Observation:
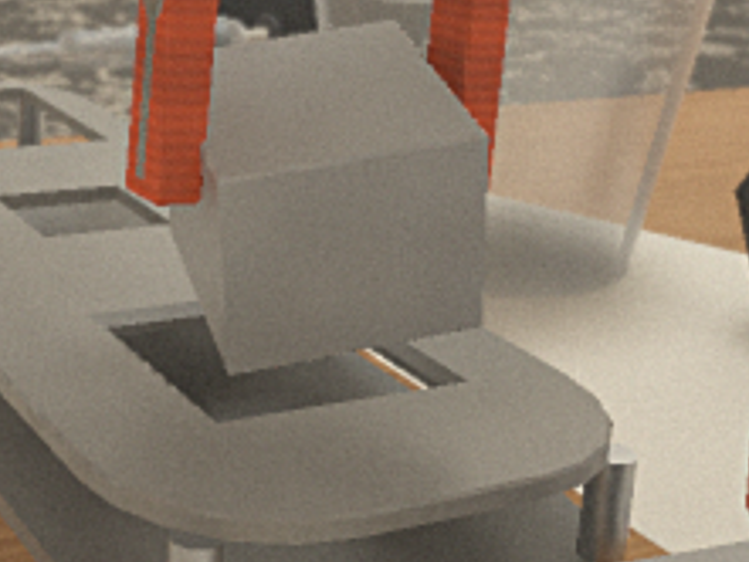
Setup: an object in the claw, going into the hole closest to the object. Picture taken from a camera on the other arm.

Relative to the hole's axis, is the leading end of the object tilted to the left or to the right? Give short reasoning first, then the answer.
Leading end at (318, 279)
20 mm back along its center line: (314, 121)
If it were straight, that would be at (331, 102)
The difference has a component of 16.5 px to the left
At about 9.56 px/mm, that's 16.5 / 9.56 = 1.7 mm
Its tail end leans asin(1.7 / 20) = 5° that way, so its leading end points to the right
Answer: right

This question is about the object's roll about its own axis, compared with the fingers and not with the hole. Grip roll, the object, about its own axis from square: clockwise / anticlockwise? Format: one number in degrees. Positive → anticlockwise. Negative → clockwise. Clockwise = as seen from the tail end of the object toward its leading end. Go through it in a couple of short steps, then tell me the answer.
Across its leading end, its midline runs from (198, 301) to (435, 257)
Square in the fingers, that would run from (206, 316) to (424, 244)
So it's rolled about 12° clockwise
Answer: -12

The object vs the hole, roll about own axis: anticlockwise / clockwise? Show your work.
Across its leading end, its midline runs from (198, 301) to (435, 257)
Matched to the hole, that would run from (208, 318) to (421, 242)
So it's rolled about 14° clockwise
Answer: clockwise

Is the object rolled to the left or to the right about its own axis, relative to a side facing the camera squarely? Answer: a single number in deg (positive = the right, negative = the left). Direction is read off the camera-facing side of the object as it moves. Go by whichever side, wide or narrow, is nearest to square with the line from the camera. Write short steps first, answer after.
Across its leading end, its midline runs from (198, 301) to (435, 257)
Square to the camera, that would run from (194, 281) to (443, 277)
So it's rolled about 16° to the right
Answer: 16

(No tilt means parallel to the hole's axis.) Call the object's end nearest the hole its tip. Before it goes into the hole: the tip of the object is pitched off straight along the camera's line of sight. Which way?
Away from the lens
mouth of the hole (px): (270, 346)
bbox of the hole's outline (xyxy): [106, 292, 445, 414]
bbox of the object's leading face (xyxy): [170, 195, 482, 378]
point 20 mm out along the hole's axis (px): (282, 175)
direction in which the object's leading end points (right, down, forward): [0.06, 0.88, 0.48]
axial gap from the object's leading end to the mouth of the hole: 9.1 mm
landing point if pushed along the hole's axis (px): (312, 357)
